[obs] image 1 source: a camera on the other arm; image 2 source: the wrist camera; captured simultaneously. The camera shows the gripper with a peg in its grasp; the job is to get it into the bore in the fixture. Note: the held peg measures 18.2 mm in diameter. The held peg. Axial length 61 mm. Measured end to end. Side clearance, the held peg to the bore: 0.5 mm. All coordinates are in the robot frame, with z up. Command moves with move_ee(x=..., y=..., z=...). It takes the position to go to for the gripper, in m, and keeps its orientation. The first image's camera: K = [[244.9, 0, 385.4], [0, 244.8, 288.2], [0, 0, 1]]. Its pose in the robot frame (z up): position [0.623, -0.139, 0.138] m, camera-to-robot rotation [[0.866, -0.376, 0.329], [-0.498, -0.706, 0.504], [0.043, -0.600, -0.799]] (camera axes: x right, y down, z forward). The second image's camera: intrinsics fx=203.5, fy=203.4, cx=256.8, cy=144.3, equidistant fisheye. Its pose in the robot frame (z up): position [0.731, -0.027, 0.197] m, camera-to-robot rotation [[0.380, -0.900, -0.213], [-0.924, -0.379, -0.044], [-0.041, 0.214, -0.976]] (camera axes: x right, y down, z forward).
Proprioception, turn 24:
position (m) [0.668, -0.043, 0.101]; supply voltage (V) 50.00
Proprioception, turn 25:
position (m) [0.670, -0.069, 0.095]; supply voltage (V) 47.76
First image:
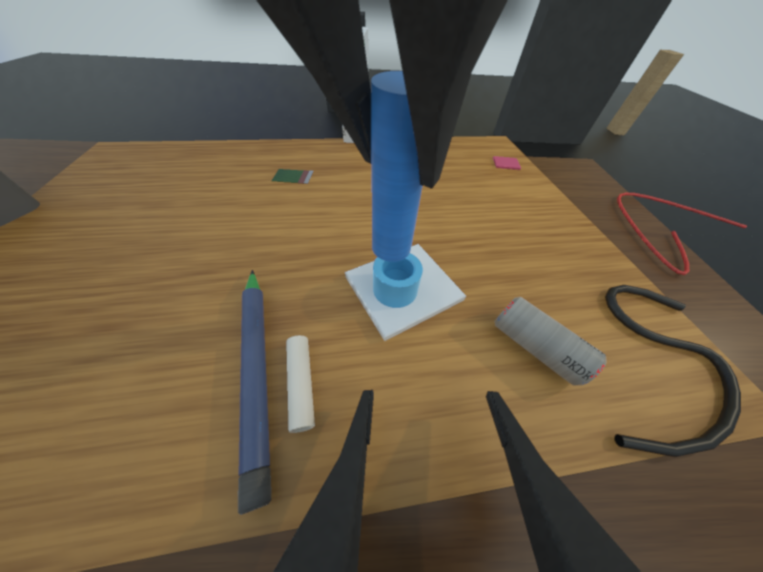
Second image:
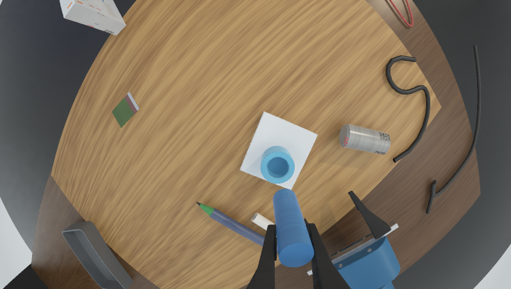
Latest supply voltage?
47.76 V
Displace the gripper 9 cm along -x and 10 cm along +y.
move_ee(x=0.580, y=0.031, z=0.095)
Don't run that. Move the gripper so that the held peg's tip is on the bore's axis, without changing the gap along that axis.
move_ee(x=0.682, y=-0.059, z=0.095)
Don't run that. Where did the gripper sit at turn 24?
[0.668, -0.043, 0.101]
